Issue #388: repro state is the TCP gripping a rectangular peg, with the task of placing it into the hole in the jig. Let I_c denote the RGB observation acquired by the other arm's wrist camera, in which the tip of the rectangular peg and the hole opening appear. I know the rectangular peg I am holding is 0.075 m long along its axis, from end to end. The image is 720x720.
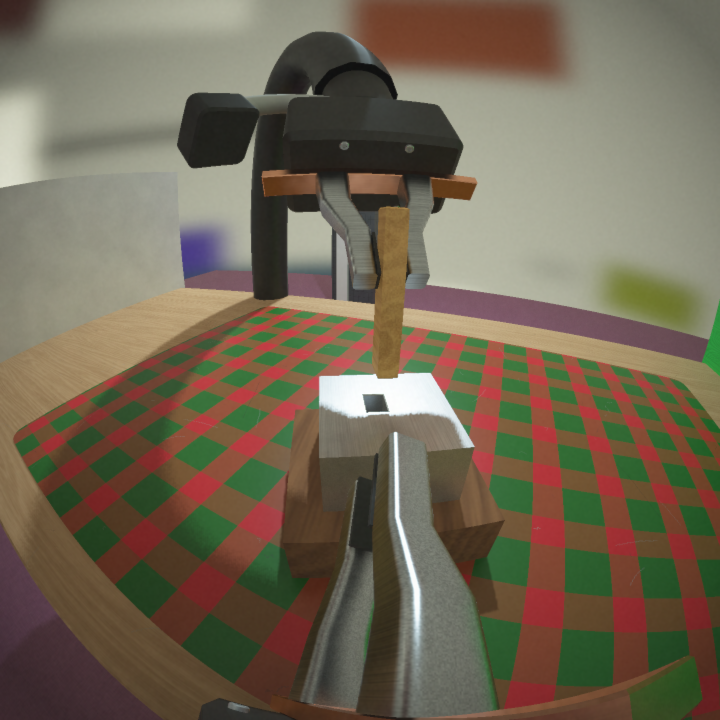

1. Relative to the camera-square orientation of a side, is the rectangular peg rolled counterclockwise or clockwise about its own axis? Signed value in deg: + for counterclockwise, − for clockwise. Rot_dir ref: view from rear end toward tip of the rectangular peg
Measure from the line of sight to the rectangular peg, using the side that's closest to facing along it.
+13

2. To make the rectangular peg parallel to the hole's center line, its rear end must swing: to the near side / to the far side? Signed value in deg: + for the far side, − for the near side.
-1

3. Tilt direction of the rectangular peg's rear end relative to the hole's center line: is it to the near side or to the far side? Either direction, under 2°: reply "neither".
neither

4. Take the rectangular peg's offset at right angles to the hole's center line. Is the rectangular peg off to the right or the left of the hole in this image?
The right

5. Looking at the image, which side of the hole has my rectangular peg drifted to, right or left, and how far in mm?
Right, 3.6 mm

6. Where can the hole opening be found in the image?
(375, 402)

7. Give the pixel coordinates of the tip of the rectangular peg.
(384, 372)

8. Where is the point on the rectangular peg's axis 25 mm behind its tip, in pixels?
(387, 321)

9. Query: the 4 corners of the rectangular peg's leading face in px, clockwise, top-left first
(373, 366), (389, 365), (396, 378), (378, 379)

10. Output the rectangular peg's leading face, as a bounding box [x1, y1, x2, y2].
[373, 365, 396, 379]

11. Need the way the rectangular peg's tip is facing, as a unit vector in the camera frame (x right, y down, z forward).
[-0.03, 0.92, 0.40]

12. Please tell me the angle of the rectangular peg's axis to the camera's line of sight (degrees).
65°

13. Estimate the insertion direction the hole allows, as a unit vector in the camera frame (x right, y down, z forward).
[-0.02, 0.91, 0.42]

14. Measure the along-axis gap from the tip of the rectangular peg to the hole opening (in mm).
17.1 mm

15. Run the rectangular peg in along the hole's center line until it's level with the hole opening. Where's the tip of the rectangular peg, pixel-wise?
(382, 402)
